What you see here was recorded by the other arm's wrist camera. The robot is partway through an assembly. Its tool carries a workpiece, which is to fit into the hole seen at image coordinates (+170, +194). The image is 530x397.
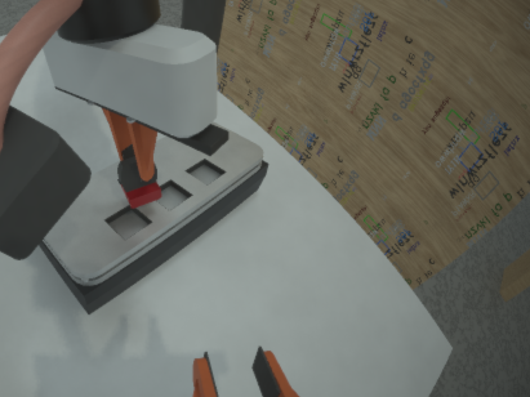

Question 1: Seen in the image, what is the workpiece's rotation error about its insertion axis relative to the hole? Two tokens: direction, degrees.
clockwise 20
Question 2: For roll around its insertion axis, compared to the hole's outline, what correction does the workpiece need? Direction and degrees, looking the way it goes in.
Counterclockwise 20°
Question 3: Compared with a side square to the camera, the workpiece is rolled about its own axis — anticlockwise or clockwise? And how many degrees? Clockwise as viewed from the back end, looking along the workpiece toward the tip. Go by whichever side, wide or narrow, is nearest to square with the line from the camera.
Anticlockwise, 12 degrees
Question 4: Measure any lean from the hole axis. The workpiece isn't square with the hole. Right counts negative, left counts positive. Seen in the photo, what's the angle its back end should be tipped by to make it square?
-5°
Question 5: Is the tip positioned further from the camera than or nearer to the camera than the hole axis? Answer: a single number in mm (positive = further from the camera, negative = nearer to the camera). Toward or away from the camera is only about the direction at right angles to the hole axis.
-10.6
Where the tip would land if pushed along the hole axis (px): x=142, y=204
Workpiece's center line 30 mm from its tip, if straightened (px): x=139, y=162
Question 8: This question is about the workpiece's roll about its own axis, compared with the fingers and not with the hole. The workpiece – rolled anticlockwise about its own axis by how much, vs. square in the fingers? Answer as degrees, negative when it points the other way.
-26
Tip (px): x=141, y=195
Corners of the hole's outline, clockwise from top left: x=148, y=193, x=170, y=180, x=191, y=195, x=169, y=210
